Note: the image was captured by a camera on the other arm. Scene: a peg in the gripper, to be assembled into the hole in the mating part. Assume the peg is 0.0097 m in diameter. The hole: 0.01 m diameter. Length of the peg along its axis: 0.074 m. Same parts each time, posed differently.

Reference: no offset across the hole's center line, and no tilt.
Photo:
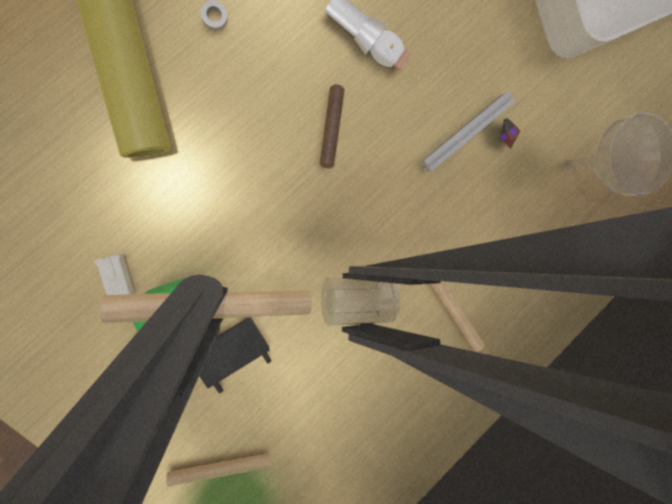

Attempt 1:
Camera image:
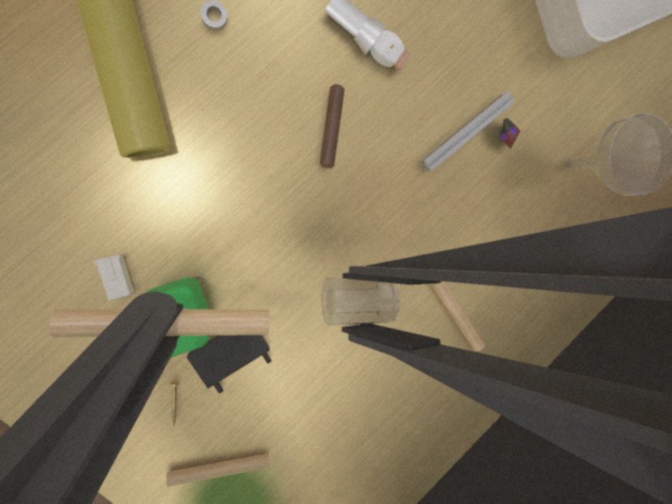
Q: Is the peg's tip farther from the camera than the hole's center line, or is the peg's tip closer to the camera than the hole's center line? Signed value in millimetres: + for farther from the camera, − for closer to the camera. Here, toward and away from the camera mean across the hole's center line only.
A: 2.6

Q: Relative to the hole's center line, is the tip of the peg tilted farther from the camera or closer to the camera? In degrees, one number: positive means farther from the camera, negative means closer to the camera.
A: -3

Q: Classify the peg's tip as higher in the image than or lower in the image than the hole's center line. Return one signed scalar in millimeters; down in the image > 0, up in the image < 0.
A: 7.1

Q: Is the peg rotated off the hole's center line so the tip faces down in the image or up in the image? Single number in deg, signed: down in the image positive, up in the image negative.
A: 2

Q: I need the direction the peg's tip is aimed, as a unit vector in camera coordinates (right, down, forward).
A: [0.96, 0.04, 0.28]

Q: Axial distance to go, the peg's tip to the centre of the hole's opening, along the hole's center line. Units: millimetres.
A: 24.3 mm

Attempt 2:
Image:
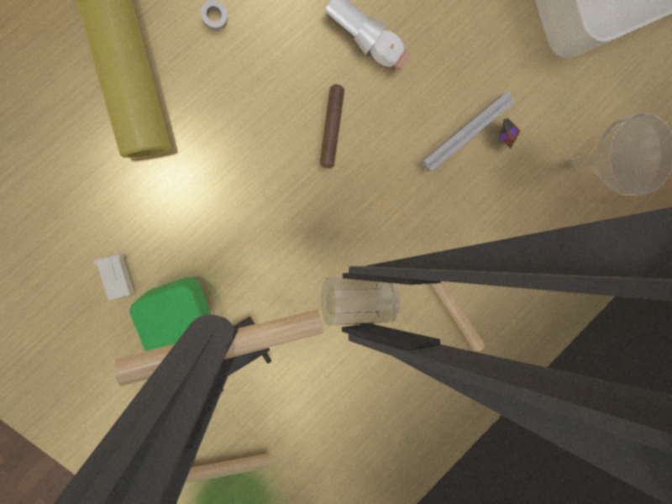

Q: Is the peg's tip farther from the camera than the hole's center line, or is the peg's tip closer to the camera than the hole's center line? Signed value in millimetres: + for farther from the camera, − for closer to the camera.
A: -5.5

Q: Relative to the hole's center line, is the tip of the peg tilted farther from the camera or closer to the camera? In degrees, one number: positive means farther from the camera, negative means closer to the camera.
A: -8

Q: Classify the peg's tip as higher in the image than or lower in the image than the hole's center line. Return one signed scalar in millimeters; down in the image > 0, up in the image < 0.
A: 7.6

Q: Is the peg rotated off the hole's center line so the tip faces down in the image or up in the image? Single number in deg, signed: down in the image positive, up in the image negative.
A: -11

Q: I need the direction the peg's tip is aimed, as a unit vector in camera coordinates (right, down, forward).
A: [0.95, -0.21, 0.22]

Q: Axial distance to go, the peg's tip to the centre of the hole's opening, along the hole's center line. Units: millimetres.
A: 5.4 mm
